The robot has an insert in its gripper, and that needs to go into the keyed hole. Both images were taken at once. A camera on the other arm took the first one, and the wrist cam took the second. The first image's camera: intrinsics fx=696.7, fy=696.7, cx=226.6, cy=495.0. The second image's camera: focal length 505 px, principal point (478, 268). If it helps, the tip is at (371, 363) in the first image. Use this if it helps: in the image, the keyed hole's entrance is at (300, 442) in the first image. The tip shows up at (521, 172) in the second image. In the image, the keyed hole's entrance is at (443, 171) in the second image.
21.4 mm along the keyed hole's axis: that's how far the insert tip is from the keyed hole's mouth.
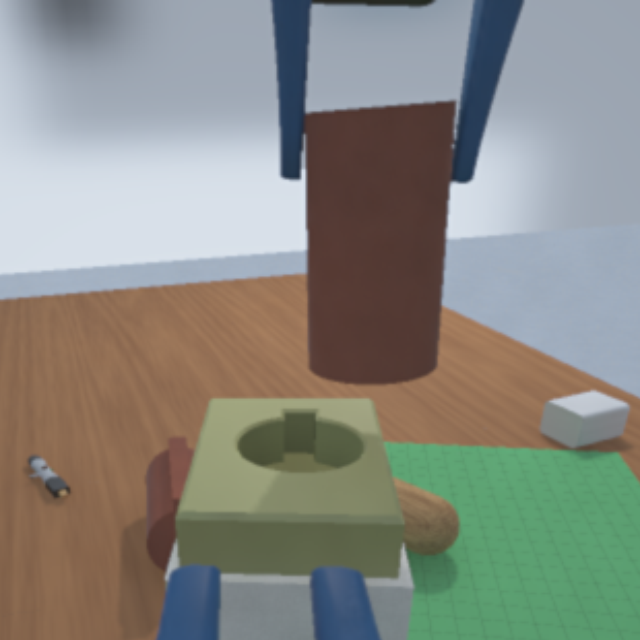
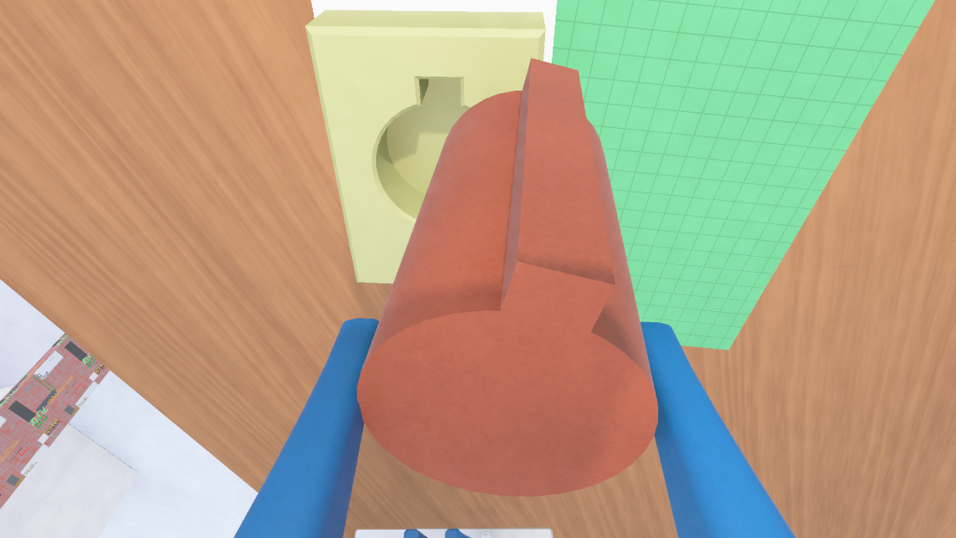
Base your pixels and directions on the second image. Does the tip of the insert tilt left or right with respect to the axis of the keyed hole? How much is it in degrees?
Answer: right, 3°

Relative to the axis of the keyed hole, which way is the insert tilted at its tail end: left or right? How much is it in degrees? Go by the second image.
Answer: left, 3°

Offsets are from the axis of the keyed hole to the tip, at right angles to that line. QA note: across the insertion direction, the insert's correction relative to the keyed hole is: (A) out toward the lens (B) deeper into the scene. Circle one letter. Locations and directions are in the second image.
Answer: B

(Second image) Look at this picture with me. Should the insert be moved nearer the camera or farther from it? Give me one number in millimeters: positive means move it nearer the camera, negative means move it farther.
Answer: -14.1 mm

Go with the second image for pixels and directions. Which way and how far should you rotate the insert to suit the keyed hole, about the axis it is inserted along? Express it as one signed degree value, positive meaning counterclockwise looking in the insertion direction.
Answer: +12°

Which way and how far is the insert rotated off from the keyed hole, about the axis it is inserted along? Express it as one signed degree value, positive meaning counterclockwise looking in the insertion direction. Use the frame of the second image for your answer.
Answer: -12°

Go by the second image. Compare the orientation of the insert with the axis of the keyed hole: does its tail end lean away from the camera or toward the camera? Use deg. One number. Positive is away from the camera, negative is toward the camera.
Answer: -1

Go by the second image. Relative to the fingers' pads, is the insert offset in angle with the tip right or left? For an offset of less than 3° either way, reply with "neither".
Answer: right

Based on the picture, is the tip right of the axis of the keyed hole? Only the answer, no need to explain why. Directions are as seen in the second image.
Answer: yes

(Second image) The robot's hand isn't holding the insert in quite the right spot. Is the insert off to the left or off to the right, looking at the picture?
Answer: It's off to the right.
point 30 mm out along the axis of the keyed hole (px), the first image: (302, 348)
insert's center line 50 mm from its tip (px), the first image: (376, 188)
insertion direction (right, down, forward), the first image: [0.03, 0.87, 0.49]
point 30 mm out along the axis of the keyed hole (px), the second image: (430, 231)
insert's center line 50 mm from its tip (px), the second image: (510, 316)
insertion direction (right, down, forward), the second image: [0.06, -0.63, 0.77]
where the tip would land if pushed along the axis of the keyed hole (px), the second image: (520, 134)
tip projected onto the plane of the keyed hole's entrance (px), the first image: (366, 427)
